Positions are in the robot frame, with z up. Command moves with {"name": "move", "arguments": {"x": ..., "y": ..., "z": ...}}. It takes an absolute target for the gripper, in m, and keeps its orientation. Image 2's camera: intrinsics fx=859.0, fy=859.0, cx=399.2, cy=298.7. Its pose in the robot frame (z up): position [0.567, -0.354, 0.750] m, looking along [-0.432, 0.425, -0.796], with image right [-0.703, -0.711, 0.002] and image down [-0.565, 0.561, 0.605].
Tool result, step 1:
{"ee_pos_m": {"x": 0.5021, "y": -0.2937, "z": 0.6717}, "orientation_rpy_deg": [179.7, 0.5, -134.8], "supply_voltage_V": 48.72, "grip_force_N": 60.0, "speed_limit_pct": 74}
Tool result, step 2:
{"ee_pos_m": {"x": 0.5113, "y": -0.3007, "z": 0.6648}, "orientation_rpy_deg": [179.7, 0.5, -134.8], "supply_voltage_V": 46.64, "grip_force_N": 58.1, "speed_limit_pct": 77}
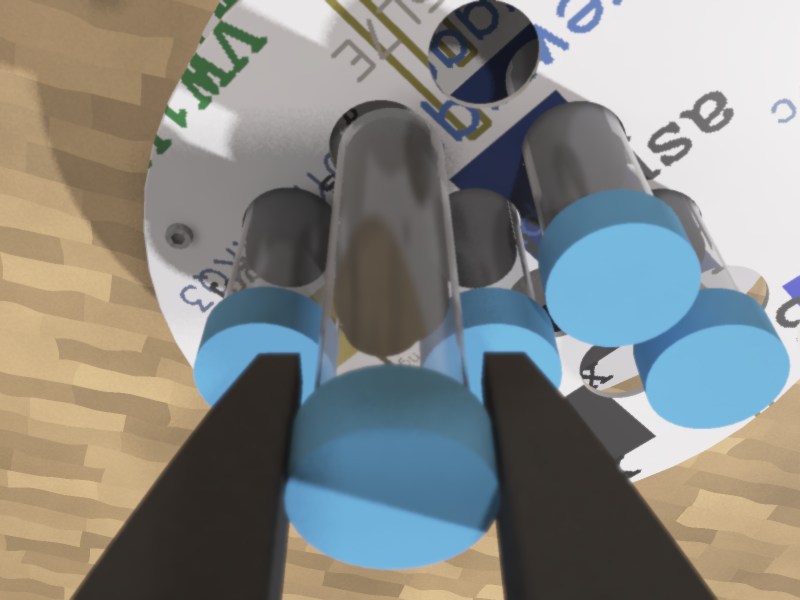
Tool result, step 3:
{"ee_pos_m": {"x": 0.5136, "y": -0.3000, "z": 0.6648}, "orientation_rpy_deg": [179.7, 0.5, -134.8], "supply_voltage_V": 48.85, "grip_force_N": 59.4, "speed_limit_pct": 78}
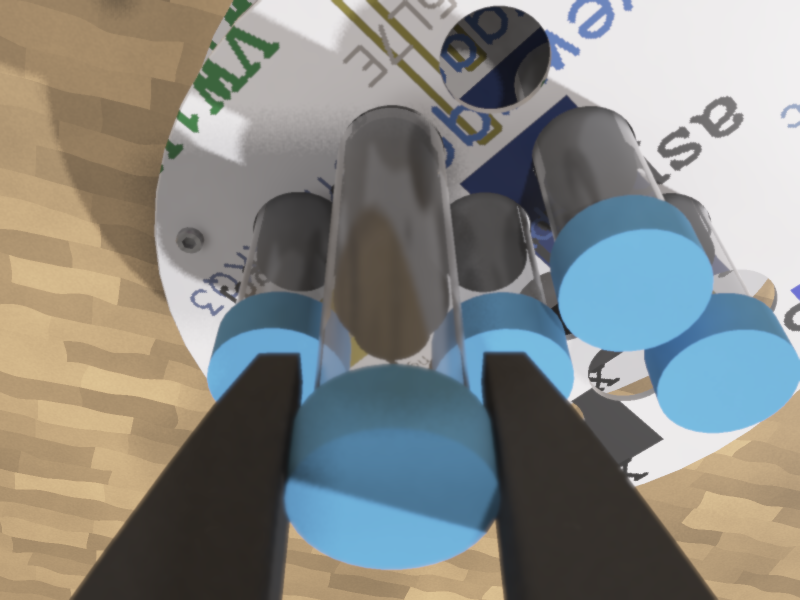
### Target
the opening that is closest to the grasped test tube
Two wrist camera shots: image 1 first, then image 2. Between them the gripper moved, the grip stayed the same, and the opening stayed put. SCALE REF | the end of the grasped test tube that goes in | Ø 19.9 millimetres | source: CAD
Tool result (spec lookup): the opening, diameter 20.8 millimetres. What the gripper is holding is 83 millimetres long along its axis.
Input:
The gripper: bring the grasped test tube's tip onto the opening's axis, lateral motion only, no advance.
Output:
{"name": "move", "arguments": {"x": 0.5106, "y": -0.2972, "z": 0.6648}}
